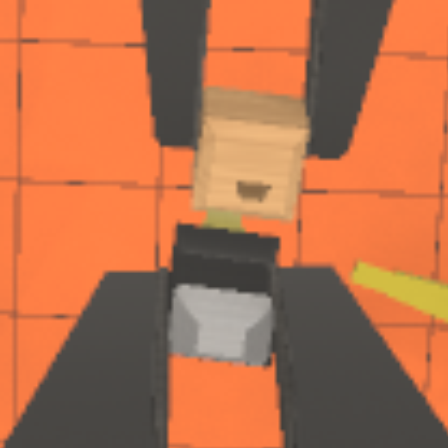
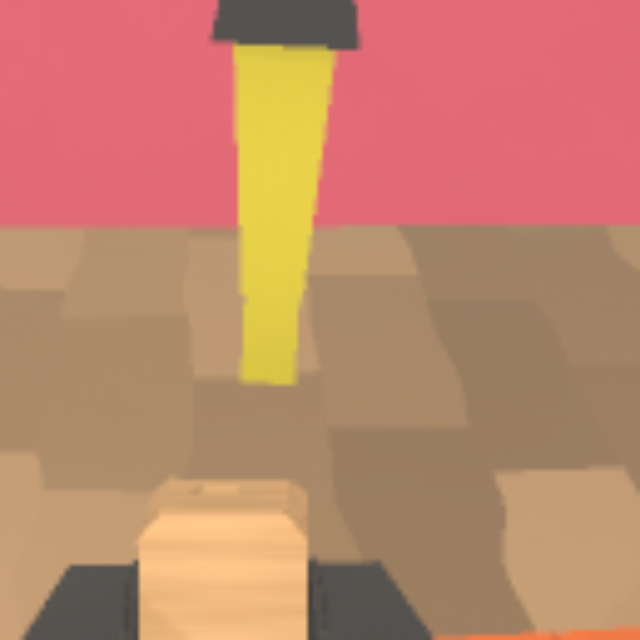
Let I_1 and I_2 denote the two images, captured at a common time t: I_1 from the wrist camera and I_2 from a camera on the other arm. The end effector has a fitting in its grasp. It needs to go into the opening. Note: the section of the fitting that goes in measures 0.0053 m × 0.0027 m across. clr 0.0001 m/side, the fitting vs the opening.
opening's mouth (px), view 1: (252, 191)
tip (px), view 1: (222, 219)
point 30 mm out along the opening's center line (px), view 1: (260, 281)
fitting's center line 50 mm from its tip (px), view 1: (221, 305)
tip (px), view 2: (268, 377)
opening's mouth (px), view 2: (219, 488)
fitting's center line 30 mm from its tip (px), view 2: (282, 88)
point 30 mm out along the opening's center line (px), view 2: (217, 191)
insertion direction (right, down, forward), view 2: [0.00, 0.99, 0.13]
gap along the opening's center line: 11.4 mm
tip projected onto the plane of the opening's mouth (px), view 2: (268, 488)
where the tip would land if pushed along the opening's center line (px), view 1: (221, 187)
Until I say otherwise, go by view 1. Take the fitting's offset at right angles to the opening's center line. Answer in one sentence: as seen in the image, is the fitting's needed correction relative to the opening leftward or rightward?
Its needed correction is rightward.
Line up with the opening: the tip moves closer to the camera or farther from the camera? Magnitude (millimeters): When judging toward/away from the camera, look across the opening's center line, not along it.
farther, 1.0 mm
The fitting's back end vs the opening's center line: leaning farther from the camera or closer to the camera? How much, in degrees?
closer, 14°
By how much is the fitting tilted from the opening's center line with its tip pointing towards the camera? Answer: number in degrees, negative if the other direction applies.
-14
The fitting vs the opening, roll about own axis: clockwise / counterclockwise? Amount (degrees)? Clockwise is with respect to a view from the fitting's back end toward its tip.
Hard to tell from this view: probably between 29° clockwise and 4° counterclockwise. I'd look again from closer, or from another side.
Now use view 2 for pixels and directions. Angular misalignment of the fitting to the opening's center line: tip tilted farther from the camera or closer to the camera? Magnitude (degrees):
farther, 13°
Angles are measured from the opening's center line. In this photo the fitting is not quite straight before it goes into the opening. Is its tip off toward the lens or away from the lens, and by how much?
Away from the lens, 13°
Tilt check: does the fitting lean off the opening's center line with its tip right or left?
left
